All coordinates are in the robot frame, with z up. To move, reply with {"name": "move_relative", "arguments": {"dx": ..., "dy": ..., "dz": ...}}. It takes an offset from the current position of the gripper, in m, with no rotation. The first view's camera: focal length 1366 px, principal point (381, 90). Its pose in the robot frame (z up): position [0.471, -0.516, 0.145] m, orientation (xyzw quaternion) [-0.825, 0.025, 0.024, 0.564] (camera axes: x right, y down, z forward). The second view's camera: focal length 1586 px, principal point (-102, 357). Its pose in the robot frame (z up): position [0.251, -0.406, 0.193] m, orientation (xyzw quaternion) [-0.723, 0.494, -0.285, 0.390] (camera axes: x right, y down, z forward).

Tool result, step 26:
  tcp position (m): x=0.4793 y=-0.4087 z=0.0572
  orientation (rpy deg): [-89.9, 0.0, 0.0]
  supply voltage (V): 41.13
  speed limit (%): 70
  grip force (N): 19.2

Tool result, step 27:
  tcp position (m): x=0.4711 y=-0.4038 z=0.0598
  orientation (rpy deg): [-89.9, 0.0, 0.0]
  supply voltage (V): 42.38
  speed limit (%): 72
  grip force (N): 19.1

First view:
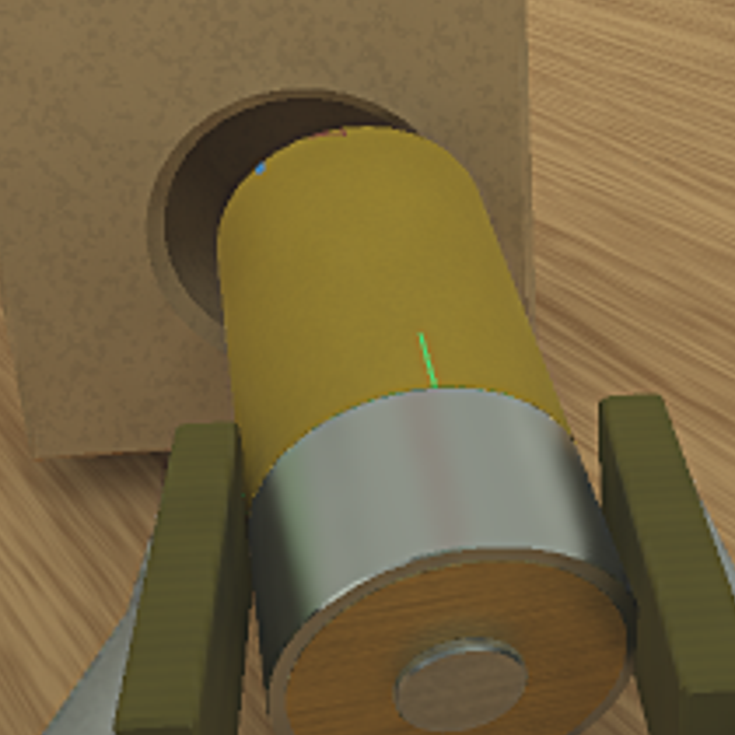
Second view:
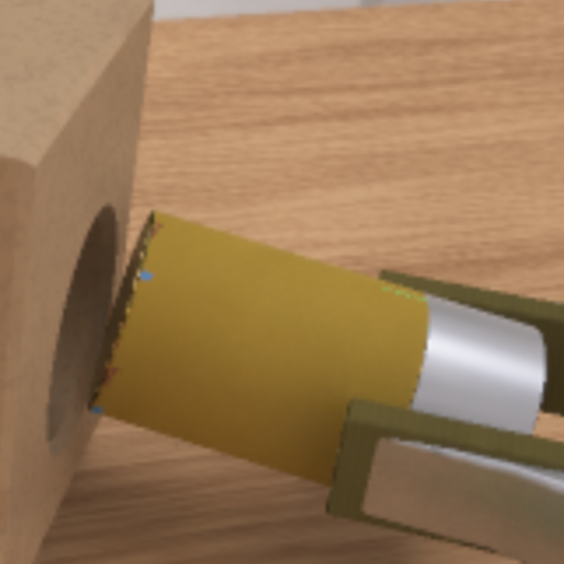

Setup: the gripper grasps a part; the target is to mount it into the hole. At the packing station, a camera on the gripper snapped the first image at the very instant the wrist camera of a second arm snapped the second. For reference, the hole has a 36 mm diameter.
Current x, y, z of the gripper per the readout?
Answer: x=0.4711 y=-0.4038 z=0.0598

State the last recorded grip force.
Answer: 19.1 N

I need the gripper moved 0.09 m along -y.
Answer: {"name": "move_relative", "arguments": {"dx": 0.0000, "dy": -0.0900, "dz": 0.0000}}

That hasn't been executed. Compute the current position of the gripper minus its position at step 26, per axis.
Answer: x=-0.0082 y=0.0049 z=0.0026
